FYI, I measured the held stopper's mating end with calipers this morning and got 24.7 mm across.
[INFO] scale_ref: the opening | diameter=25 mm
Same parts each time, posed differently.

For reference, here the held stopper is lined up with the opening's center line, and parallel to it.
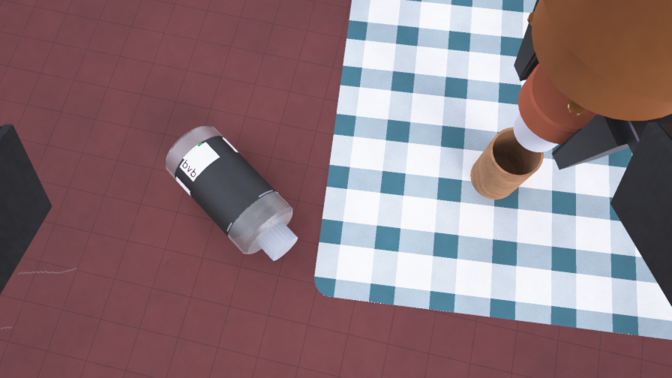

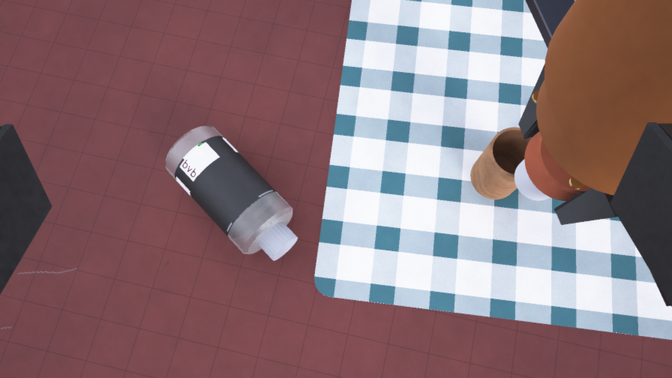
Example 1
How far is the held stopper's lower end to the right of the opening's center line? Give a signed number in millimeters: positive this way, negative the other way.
5.3
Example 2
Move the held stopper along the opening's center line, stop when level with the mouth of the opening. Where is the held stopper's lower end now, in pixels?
(530,183)
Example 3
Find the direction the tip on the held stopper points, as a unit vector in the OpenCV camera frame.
[-0.08, 0.25, 0.96]
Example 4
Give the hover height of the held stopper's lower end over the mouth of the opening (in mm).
7.3 mm

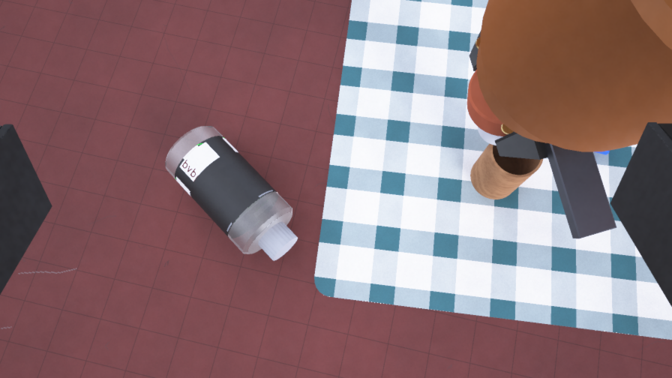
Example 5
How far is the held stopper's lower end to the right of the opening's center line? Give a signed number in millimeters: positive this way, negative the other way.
-8.7
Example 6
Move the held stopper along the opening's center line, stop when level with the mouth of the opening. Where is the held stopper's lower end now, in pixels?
(497,128)
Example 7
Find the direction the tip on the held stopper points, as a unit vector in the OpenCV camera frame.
[0.19, 0.31, 0.93]
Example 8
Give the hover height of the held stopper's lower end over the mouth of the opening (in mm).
2.3 mm
